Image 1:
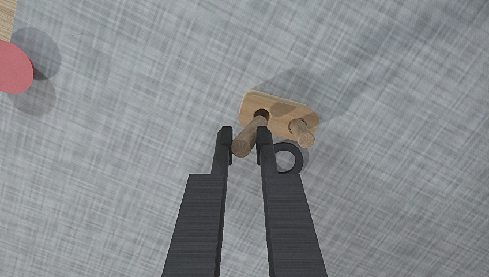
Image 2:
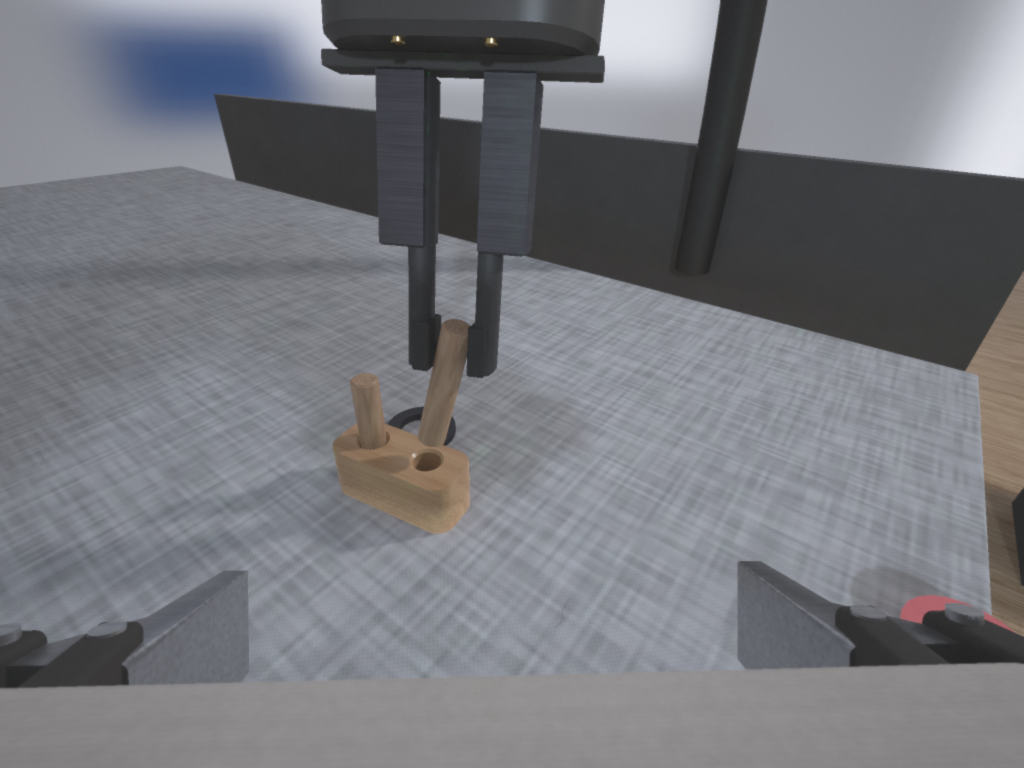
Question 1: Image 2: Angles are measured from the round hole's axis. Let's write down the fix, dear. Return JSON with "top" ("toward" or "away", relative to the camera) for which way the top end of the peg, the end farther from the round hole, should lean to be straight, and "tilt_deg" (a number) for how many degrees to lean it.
{"top": "away", "tilt_deg": 7}
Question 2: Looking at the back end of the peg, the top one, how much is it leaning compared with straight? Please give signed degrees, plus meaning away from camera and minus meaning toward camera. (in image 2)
-7°
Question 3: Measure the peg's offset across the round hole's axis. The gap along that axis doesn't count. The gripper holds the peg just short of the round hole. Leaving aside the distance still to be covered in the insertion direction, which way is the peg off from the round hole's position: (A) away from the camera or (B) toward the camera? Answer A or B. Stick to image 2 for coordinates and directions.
A
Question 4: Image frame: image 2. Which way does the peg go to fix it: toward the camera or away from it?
Toward the camera, 1 mm.
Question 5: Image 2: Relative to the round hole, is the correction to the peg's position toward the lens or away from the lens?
Toward the lens
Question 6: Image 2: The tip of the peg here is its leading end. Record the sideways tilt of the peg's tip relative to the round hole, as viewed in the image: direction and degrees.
Left, 13°
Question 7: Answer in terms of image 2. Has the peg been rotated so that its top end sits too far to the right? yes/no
yes
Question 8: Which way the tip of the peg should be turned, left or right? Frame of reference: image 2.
It should be turned to the right.
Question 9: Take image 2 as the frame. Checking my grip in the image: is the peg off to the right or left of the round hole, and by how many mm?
Right, 3 mm
